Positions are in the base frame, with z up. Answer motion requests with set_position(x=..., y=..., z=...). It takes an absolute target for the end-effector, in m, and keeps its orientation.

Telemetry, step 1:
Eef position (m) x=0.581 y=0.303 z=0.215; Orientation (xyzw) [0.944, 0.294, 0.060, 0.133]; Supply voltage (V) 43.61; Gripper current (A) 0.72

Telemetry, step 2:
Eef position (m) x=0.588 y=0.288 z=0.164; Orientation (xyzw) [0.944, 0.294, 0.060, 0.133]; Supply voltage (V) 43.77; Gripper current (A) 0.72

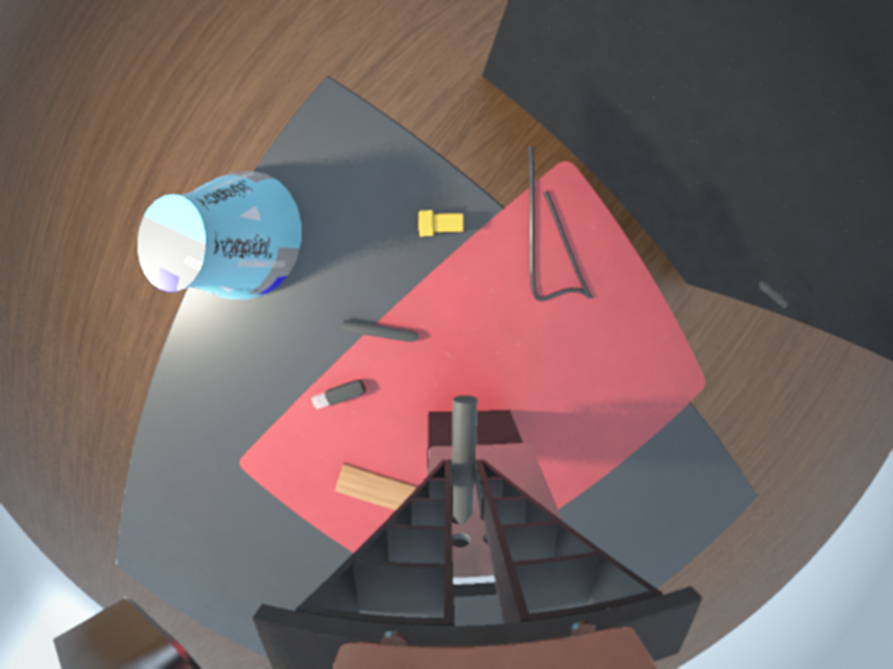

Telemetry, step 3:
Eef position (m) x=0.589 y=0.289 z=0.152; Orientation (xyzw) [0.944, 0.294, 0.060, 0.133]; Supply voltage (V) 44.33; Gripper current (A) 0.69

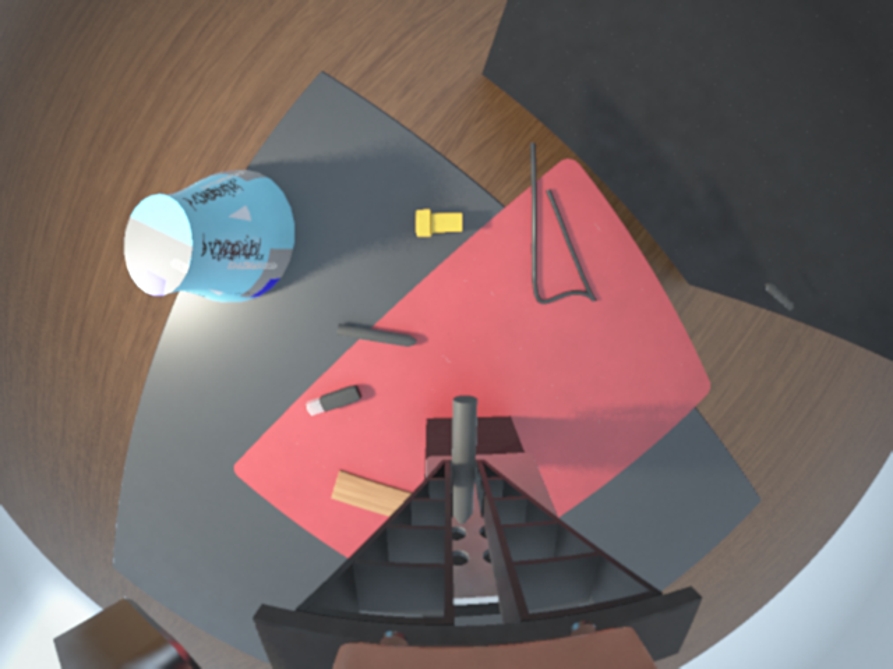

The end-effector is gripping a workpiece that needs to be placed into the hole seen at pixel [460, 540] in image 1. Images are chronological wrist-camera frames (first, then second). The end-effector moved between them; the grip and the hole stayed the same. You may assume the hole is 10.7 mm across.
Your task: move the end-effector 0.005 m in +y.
set_position(x=0.589, y=0.294, z=0.152)
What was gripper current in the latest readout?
0.69 A
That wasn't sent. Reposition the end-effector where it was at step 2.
set_position(x=0.588, y=0.288, z=0.164)
